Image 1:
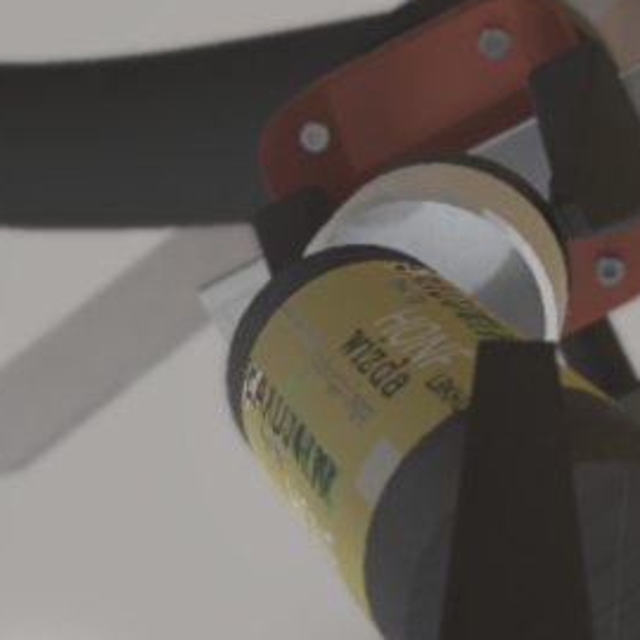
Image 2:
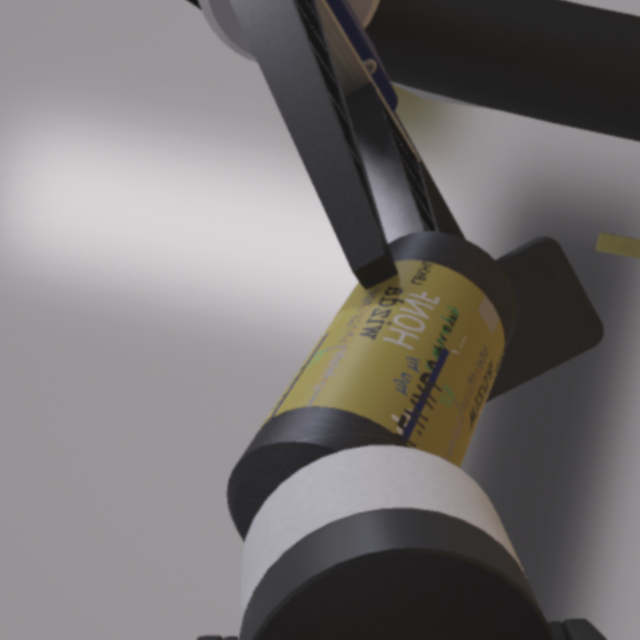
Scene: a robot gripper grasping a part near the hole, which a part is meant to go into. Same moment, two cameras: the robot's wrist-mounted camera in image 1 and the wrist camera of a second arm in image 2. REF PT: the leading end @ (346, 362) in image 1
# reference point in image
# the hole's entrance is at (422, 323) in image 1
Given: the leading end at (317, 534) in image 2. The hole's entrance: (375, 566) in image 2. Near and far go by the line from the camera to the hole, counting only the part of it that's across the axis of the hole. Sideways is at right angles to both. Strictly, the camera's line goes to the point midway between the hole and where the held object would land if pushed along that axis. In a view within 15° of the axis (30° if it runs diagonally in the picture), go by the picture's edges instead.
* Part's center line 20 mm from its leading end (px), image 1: (402, 420)
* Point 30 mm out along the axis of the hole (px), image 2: (353, 461)
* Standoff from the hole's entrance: 12.7 mm

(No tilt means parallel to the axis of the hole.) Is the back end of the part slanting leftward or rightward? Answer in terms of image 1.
It slants rightward.

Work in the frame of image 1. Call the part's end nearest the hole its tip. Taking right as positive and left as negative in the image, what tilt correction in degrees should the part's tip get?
25°
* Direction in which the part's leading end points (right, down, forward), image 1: [-0.40, -0.32, 0.86]
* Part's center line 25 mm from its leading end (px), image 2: (375, 425)

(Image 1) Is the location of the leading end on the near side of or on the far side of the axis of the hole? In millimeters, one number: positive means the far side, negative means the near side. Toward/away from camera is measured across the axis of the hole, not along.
4.6

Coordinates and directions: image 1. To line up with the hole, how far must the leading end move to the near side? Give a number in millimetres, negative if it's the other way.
4.6
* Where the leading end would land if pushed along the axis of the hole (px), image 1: (367, 330)

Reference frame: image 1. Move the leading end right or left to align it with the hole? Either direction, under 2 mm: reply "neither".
Right
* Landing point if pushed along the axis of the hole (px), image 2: (323, 586)
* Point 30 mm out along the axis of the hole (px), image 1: (375, 406)

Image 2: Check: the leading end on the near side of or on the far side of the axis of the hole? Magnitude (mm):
Far side, 1.6 mm

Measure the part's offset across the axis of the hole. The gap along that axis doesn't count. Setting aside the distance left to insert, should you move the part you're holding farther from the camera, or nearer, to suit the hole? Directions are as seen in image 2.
Nearer
